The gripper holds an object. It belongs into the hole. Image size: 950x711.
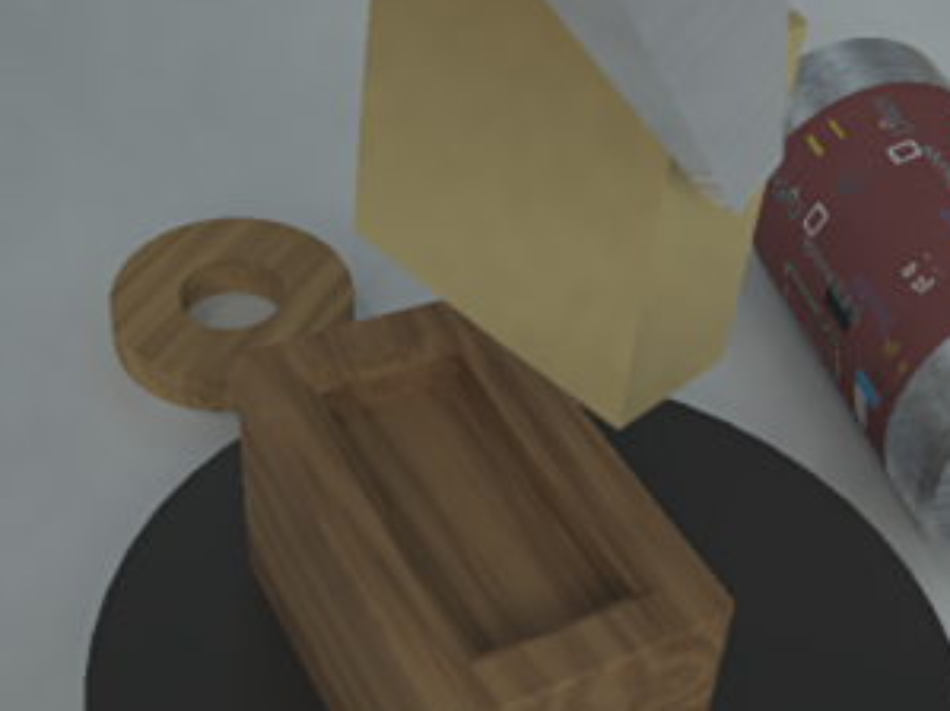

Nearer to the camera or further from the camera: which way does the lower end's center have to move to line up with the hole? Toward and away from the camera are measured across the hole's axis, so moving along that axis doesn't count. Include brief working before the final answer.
Lower end at [530, 299], hole at [467, 476]
Gap along the axis ≈ 21.5 mm
Pushed straight in, it lands at [512, 463]
Its miss has a component of 17.4 px further from the camera
Scale that way ≈ 6.92 px/mm
Offset = 17.4 / 6.92 = 2.5 mm
Final answer: Nearer

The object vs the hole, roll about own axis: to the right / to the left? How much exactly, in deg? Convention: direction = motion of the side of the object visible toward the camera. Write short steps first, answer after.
Across its lower end, its midline runs from [413, 213] to [665, 395]
Matched to the hole, that would run from [455, 199] to [621, 415]
So it's rolled about 17° to the right
Final answer: 17 degrees right
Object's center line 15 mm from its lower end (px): [549, 166]
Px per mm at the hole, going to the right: 9.6
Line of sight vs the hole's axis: 45 degrees
